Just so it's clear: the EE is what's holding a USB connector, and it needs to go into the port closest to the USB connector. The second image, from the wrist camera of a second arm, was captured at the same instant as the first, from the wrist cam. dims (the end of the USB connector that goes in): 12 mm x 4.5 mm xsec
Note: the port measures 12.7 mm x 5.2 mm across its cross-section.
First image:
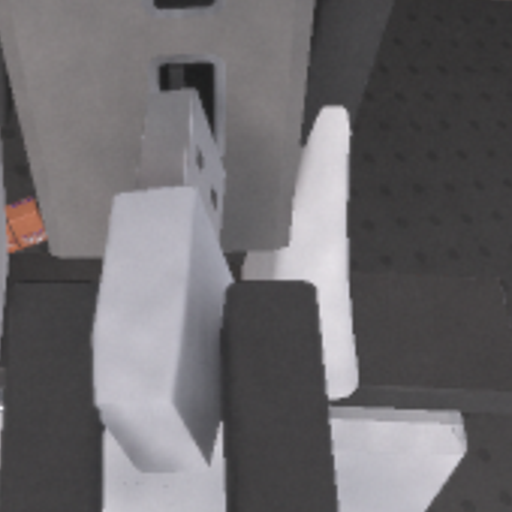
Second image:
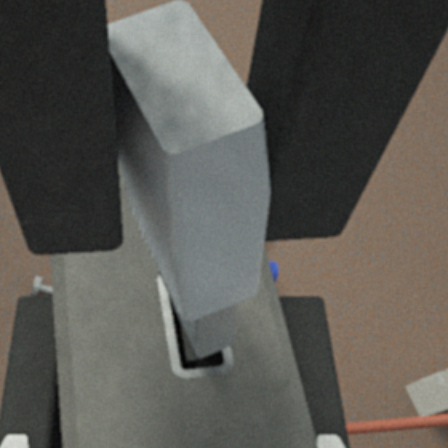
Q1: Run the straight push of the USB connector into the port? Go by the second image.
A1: Not yet. Swing the USB connector's tail end 6 degrees right, pivoting on its leading end. Twist it 14 degrees clockwise, as seen from its tail end. Then push it straight in.
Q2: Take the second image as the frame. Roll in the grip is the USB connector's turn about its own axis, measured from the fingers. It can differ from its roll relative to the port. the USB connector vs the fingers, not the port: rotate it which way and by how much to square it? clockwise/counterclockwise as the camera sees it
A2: clockwise, 17°
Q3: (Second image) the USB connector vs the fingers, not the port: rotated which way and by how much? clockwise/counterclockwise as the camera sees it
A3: counterclockwise, 17°
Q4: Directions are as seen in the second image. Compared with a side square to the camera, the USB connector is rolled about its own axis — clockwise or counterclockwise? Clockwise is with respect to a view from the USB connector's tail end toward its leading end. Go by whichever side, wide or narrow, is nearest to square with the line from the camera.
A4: Counterclockwise
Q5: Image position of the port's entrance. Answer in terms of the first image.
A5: (187, 111)
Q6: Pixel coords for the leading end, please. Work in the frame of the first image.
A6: (188, 134)
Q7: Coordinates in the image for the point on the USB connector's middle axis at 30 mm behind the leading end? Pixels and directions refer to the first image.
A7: (156, 418)
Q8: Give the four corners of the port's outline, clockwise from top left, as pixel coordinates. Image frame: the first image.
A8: (157, 63), (215, 61), (215, 155), (163, 157)
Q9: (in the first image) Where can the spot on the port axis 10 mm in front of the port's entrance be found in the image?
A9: (190, 194)
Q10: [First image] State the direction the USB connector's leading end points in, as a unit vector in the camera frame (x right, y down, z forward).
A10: [0.10, -0.86, 0.49]
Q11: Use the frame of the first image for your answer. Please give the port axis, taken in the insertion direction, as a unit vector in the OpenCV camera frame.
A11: [0.00, -0.87, 0.49]
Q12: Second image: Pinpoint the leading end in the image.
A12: (195, 307)
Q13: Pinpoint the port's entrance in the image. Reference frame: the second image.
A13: (194, 319)
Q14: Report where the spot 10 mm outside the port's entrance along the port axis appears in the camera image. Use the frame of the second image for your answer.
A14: (200, 275)
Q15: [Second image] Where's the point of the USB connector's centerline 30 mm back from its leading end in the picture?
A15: (178, 94)
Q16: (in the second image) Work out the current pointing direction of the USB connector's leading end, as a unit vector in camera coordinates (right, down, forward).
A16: [0.10, 0.42, 0.90]
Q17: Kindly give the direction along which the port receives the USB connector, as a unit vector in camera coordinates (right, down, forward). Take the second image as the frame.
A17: [-0.01, 0.43, 0.90]
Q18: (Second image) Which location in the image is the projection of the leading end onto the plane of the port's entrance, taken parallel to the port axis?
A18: (194, 319)
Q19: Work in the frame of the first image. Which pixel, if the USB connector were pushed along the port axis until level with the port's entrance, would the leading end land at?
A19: (187, 111)
